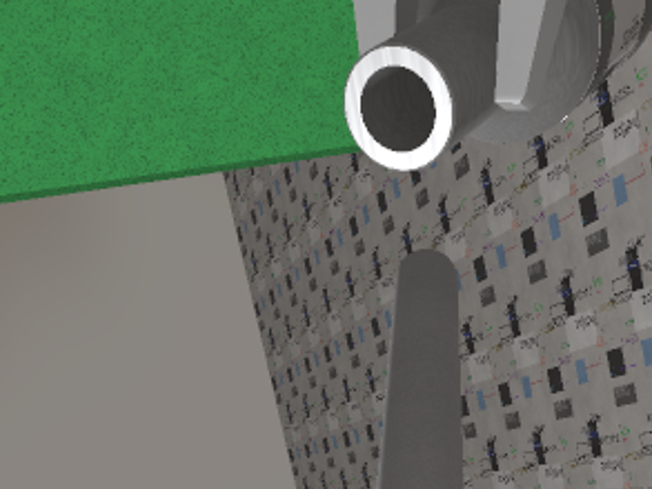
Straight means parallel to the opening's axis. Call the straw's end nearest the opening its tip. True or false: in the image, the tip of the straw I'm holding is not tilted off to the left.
False

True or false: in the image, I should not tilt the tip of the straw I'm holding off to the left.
True

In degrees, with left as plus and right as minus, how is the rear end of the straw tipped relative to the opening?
-20°

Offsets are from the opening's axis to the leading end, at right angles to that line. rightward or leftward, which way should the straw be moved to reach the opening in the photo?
leftward

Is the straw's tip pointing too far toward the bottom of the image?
Yes

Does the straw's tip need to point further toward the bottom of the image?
No

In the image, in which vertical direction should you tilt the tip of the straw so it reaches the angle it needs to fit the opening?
Up

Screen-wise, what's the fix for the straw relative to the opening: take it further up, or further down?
Take it further up on the screen.

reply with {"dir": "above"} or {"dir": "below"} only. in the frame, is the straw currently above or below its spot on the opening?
{"dir": "below"}
